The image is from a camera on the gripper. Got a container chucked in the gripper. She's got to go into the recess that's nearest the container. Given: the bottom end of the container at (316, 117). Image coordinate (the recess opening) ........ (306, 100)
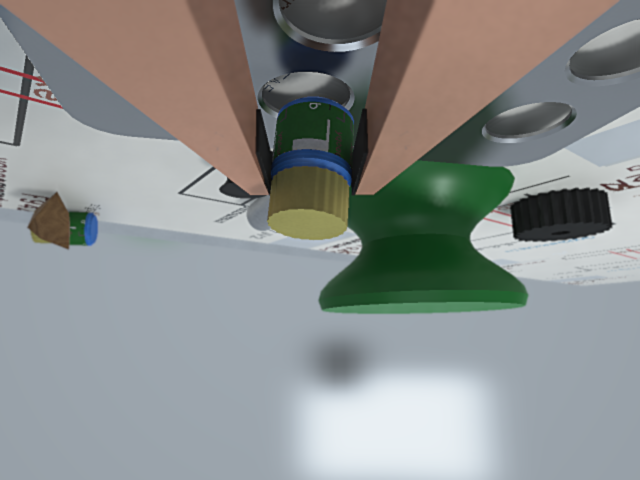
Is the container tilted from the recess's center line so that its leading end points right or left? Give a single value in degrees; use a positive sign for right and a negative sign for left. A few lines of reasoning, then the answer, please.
Leading end at (316, 117)
30 mm back along its center line: (308, 210)
If it were straight, that would be at (317, 215)
The difference has a component of 8.7 px left
At about 3.64 px/mm, that's 8.7 / 3.64 = 2.4 mm
Its tail end leans asin(2.4 / 30) = 5° that way, so its leading end points right
So: 5
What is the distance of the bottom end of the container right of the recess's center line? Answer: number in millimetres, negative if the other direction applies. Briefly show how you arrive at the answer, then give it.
Leading end at (316, 117), recess at (306, 100)
Gap along the axis ≈ 8.4 mm
Pushed straight in, it lands at (315, 91)
Its miss has a component of 9.7 px right
Scale that way ≈ 3.29 px/mm
Offset = 9.7 / 3.29 = 2.9 mm
So: 2.9
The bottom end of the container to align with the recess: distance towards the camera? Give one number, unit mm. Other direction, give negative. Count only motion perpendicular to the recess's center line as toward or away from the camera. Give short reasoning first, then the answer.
Leading end at (316, 117), recess at (306, 100)
Gap along the axis ≈ 8.4 mm
Pushed straight in, it lands at (315, 91)
Its miss has a component of 9.1 px closer to the camera
Scale that way ≈ 1.78 px/mm
Offset = 9.1 / 1.78 = 5.1 mm
So: -5.1
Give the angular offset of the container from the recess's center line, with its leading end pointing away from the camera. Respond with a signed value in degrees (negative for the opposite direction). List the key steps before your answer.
Leading end at (316, 117)
30 mm back along its center line: (308, 210)
If it were straight, that would be at (317, 215)
The difference has a component of 4.3 px closer to the camera
At about 1.0 px/mm, that's 4.3 / 1.0 = 4.3 mm
Its tail end leans asin(4.3 / 30) = 8° that way, so its leading end points farther from the camera
So: 8
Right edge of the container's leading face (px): (347, 119)
